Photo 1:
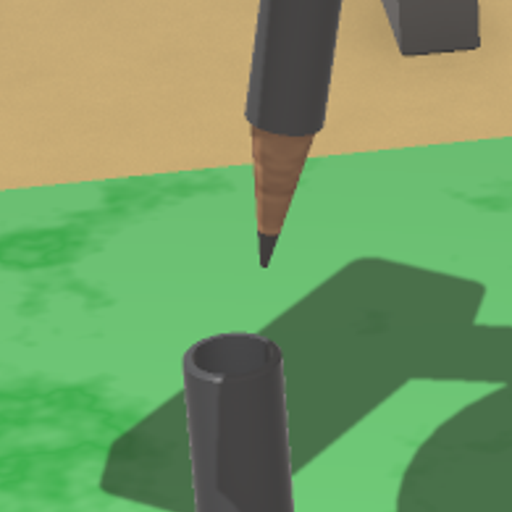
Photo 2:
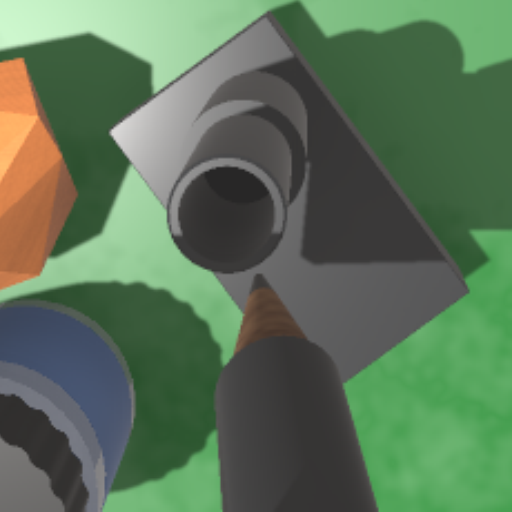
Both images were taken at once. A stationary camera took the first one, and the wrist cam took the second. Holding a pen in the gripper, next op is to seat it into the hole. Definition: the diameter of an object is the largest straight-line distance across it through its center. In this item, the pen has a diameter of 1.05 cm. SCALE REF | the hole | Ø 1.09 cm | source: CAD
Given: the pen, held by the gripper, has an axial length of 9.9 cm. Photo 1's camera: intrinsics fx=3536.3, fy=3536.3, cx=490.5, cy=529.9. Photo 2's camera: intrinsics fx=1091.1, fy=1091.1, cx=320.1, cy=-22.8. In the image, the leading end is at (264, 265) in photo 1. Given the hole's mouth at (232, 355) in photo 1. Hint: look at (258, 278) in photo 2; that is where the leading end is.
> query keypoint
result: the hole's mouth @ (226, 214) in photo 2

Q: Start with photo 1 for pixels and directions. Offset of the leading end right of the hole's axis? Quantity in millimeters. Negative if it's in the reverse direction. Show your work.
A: Leading end at (264, 265), hole at (232, 355)
Gap along the axis ≈ 12.4 mm
Pushed straight in, it lands at (270, 347)
Its miss has a component of 38.8 px right
Scale that way ≈ 7.43 px/mm
Offset = 38.8 / 7.43 = 5.2 mm
Answer: +5.2
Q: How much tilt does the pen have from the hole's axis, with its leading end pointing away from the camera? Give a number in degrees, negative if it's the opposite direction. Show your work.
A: If it were straight, the pen would be seen about 63° from end-on
It's seen about 64° from end-on
Its rear end leans 64 - 63 = 1° away from the camera, so its leading end points towards the camera
Answer: -1
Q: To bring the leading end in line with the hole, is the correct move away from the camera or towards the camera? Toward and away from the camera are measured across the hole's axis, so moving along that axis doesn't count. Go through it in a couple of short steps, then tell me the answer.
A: Photo 1: leading end at (264, 265), hole at (232, 355)
Photo 2: leading end at (258, 278), hole at (226, 214)
Let g be the gap along the axis, d the offset away from photo 1's camera, and s the offset to the right in photo 1
s ≈ 5.2 mm
In photo 1 it looks 11.5 mm out along the axis: 0.88 g + 0.48 d = 11.5
In photo 2 it looks 5.0 mm out along the axis: 0.25 g - 0.78 d + 0.57 s = 5.0
Solving: g = 12.3 mm, d = 1.3 mm
Answer: Towards
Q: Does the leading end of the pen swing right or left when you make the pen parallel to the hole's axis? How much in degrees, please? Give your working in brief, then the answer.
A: Leading end at (264, 265)
30 mm back along its center line: (292, 58)
If it were straight, that would be at (247, 58)
The difference has a component of 44.9 px right
At about 7.77 px/mm, that's 44.9 / 7.77 = 5.8 mm
Its rear end leans asin(5.8 / 30) = 11° that way, so its leading end points left
Answer: Right, 11°
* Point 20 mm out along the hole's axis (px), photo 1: (220, 221)
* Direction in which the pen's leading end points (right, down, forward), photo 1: [-0.16, 0.86, 0.49]
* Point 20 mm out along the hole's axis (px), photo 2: (209, 267)
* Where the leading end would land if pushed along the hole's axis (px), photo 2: (264, 244)
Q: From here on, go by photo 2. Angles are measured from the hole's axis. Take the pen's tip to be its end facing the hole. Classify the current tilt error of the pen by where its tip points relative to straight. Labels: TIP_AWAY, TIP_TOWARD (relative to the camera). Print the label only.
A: TIP_TOWARD
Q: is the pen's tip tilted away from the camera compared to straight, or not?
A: no
